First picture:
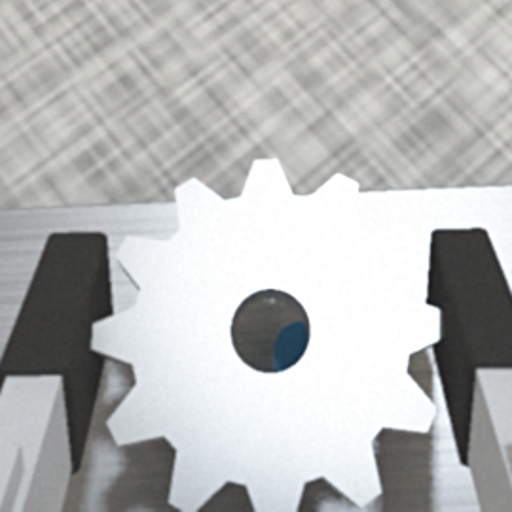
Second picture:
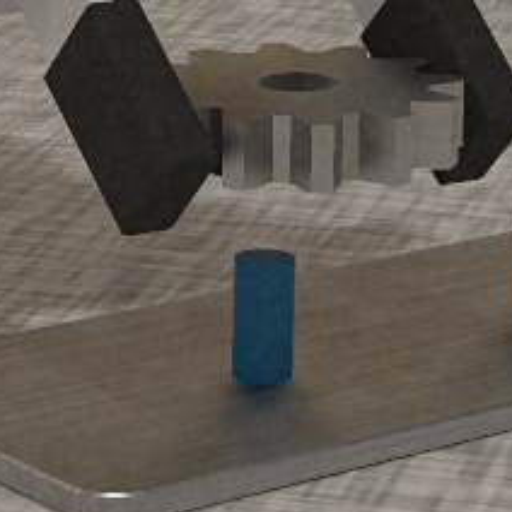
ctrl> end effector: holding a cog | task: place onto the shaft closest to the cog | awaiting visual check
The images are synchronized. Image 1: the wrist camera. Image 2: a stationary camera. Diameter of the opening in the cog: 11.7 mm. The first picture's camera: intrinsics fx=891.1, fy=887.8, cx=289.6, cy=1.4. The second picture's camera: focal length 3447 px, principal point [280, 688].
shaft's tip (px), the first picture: [301, 350]
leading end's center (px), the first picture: [268, 339]
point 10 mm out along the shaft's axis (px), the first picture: [304, 342]
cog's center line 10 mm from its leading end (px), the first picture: [270, 330]
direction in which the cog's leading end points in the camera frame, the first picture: [-0.05, 0.47, 0.88]
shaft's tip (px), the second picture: [265, 257]
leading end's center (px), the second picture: [296, 148]
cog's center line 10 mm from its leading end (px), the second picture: [297, 82]
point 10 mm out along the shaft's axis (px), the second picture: [266, 192]
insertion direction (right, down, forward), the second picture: [-0.03, 0.92, 0.39]
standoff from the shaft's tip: 16 mm
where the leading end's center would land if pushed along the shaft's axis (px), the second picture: [293, 251]
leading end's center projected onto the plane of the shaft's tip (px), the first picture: [268, 352]
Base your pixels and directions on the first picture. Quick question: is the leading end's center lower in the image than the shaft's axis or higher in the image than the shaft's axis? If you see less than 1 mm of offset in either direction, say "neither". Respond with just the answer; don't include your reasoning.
neither
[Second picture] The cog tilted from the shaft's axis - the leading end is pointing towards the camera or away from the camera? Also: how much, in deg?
away, 1°
